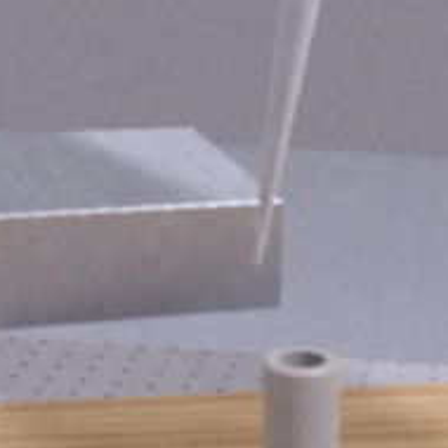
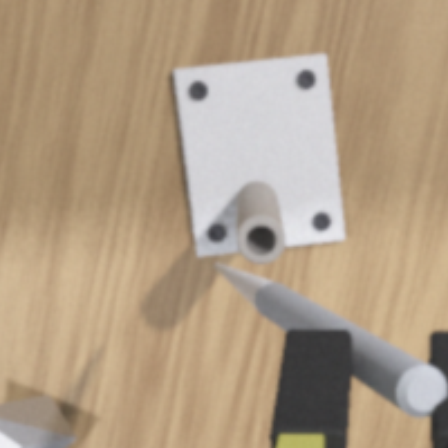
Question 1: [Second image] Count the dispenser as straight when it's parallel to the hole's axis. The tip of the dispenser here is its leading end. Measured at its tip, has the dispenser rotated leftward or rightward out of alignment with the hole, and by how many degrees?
Leftward, 11.5°
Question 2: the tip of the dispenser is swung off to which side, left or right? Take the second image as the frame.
left
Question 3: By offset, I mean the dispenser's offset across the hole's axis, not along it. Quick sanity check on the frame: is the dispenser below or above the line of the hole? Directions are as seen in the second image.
Below
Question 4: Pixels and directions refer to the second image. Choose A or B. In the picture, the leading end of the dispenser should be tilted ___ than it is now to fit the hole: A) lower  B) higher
B
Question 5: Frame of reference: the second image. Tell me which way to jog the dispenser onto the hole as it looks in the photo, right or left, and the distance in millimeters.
Right, 9.4 millimeters
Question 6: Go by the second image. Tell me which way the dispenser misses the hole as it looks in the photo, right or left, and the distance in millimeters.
Left, 9.4 millimeters
